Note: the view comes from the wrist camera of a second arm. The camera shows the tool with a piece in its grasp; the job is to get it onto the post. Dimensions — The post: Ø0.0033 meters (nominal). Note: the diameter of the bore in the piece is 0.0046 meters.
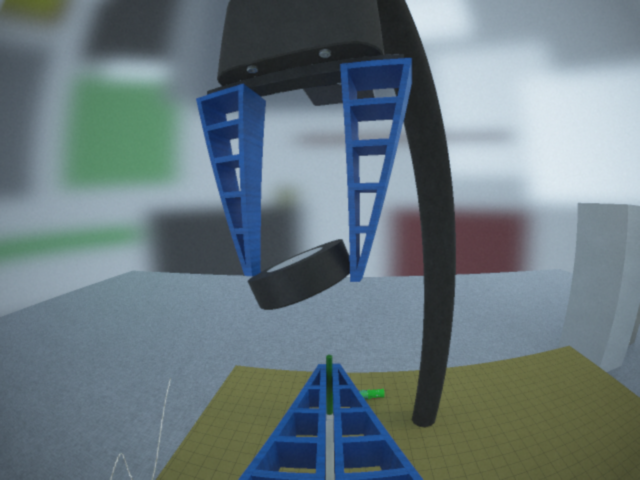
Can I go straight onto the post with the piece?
No. Tilt the piece's back end 22° to the right, pivoting on its leading end. Move the piece 10 mm to the right and 1 mm toward the viewer. Then slide it straight on.
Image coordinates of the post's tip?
[329, 355]
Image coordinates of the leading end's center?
[306, 286]
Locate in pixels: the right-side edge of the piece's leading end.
[353, 266]
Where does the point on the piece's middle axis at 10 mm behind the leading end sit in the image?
[297, 266]
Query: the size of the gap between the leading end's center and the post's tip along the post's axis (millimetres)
34 mm
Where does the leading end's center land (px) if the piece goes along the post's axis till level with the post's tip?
[309, 355]
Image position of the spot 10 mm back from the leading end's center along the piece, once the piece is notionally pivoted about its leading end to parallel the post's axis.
[306, 264]
